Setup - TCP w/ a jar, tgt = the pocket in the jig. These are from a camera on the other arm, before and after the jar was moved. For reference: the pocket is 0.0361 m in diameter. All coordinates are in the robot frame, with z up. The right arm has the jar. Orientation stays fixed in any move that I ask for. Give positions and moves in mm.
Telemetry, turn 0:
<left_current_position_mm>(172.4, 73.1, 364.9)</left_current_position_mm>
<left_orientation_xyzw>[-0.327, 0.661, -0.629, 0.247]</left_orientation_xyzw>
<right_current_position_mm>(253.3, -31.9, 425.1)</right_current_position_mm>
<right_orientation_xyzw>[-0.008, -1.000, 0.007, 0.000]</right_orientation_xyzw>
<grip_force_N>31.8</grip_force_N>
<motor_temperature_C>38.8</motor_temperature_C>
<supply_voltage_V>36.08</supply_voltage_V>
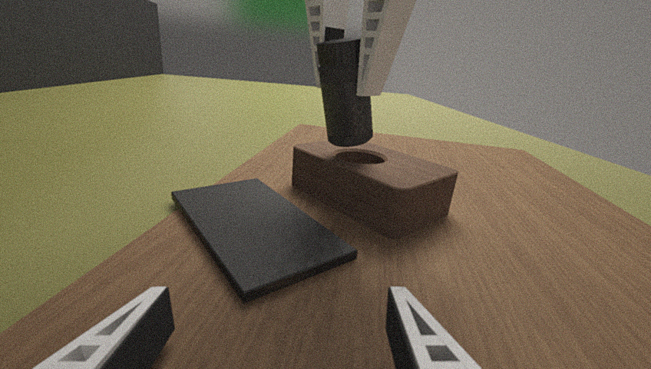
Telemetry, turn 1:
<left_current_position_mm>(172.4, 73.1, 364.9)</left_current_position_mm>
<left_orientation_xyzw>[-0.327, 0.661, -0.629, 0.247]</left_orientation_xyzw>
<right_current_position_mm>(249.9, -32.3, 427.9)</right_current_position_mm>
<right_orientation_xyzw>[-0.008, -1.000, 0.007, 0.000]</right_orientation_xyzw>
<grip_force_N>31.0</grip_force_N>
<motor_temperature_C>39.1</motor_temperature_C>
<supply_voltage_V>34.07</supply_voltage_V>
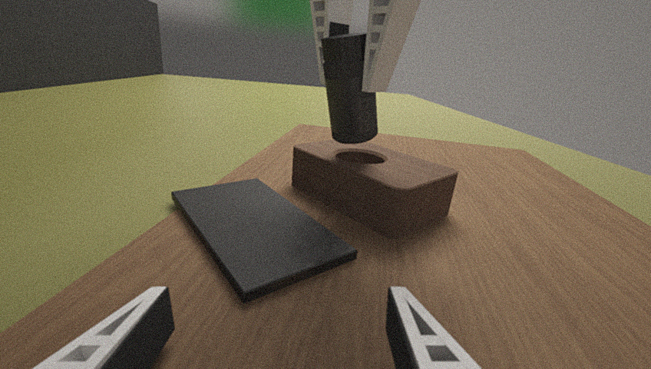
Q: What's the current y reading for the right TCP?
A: -32.3 mm

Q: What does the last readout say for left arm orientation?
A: [-0.327, 0.661, -0.629, 0.247]
